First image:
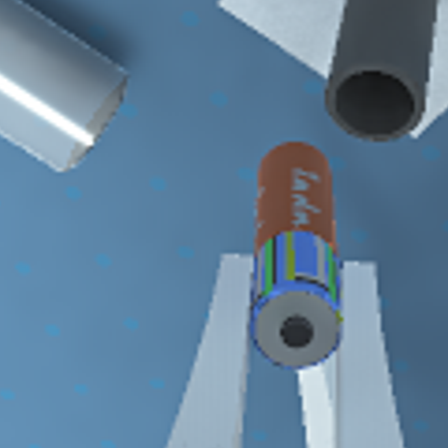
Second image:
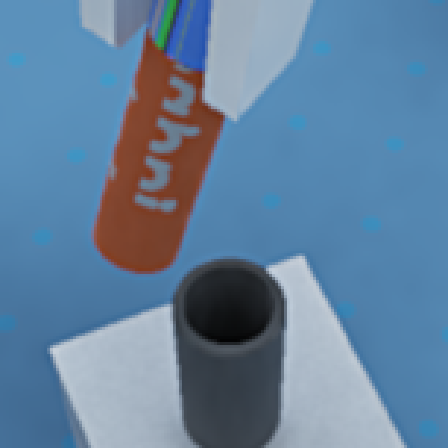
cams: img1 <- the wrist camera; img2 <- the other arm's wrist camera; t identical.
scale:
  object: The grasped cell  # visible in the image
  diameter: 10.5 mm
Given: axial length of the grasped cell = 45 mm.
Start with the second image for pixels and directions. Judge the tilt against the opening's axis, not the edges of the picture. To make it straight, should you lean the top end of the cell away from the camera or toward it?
toward
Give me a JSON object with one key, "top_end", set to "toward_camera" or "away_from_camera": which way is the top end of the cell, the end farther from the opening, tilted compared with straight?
{"top_end": "away_from_camera"}
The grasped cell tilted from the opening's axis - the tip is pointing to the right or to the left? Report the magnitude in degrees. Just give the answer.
left, 18 deg
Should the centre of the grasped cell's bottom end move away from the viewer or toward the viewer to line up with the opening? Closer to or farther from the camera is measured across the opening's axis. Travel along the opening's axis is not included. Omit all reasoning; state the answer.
toward
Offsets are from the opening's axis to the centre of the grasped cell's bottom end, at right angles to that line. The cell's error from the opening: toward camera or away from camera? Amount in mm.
Away from camera, 2.0 mm.
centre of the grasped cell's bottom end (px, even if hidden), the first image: (294, 175)
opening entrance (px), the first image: (374, 103)
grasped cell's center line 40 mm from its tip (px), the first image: (296, 312)
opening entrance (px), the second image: (229, 305)
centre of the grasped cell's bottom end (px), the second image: (134, 243)
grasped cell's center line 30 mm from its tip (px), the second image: (200, 33)
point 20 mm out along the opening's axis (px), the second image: (226, 208)
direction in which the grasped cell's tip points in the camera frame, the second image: [-0.29, 0.56, 0.78]
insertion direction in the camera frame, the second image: [0.00, 0.42, 0.91]
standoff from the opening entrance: 11.9 mm
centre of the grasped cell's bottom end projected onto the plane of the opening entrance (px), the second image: (142, 298)
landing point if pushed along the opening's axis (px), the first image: (306, 123)
